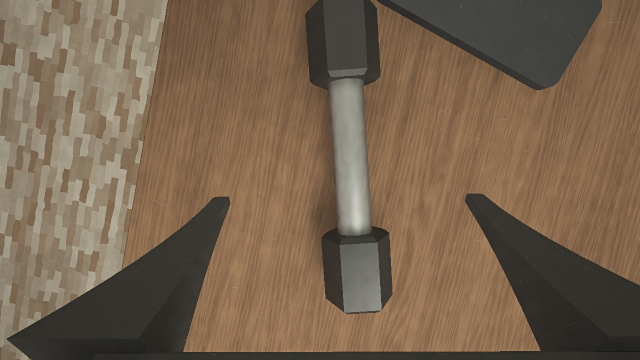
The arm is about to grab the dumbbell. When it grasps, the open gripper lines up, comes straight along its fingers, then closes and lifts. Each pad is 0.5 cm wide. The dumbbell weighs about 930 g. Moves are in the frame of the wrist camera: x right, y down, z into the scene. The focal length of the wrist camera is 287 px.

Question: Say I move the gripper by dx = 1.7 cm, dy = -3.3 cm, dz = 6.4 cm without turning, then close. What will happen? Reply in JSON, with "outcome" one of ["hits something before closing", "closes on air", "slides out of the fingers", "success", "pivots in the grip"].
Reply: {"outcome": "success"}

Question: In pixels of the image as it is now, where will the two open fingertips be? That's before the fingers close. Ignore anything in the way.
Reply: (284, 144) and (443, 142)

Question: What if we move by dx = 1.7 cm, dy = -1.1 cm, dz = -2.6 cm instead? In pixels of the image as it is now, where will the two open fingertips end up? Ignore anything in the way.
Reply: (254, 175) and (548, 171)

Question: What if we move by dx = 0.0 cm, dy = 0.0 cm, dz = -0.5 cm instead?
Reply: (226, 200) and (471, 197)

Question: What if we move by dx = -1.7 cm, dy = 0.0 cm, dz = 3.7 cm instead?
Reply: (220, 195) and (404, 193)

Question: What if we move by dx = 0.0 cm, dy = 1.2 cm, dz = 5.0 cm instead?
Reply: (254, 213) and (425, 211)
